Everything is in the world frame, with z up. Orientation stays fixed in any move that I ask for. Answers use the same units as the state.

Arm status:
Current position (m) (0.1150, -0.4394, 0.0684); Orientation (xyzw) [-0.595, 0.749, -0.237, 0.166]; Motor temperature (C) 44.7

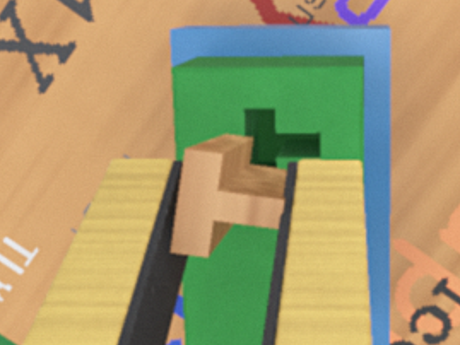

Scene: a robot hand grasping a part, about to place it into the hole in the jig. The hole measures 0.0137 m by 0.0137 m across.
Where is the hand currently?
(0.1150, -0.4394, 0.0684)

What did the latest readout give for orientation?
[-0.595, 0.749, -0.237, 0.166]

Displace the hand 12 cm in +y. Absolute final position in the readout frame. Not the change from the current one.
(0.1150, -0.3194, 0.0684)
